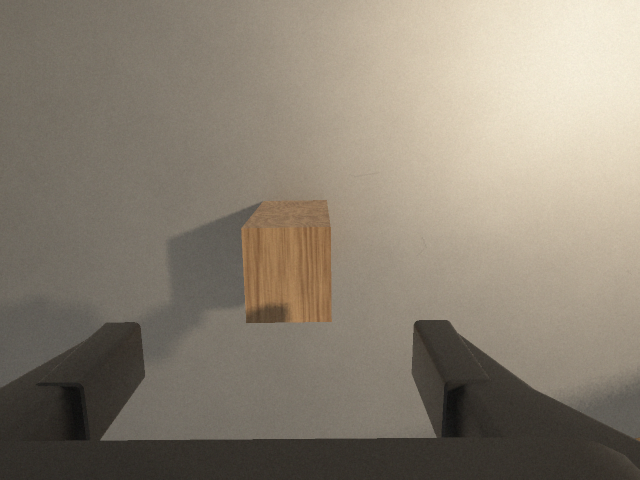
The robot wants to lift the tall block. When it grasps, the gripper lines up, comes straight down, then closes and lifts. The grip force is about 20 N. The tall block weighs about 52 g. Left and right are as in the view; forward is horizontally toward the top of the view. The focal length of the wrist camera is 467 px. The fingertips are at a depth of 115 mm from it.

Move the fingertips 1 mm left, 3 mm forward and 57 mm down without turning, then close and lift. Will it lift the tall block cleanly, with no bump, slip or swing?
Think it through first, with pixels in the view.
Open fingertips: [196, 273] and [377, 271]
Their height above the table: 76 mm
Way in: clear.
Between the pads: nothing. They close 4 mm short of it.
Answer: No.
